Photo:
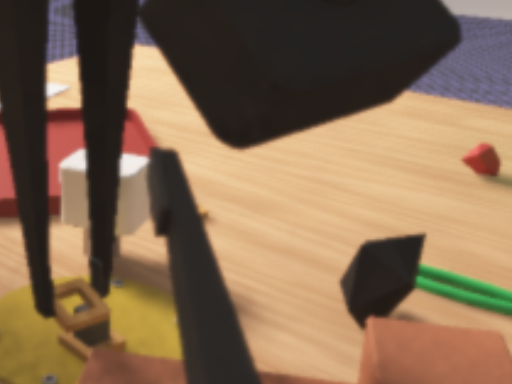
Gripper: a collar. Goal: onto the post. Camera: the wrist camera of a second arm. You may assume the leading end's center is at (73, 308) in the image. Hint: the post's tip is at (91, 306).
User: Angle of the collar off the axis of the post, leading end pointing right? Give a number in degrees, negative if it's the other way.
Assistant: -11
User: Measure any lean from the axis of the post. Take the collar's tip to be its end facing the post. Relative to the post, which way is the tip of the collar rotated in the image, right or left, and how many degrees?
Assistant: Left, 11 degrees
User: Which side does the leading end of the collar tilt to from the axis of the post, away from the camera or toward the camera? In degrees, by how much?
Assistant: away, 13 degrees
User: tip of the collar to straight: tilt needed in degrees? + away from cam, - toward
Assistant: -13°
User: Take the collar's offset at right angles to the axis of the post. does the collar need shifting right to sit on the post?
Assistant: yes
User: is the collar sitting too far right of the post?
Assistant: no
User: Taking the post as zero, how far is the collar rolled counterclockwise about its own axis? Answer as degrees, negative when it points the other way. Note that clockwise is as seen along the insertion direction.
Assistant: -3
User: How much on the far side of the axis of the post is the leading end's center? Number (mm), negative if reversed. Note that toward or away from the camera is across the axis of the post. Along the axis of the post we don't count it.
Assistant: -11
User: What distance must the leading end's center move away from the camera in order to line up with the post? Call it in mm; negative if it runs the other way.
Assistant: +11
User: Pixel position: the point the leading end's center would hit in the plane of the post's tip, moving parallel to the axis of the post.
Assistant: (73, 322)
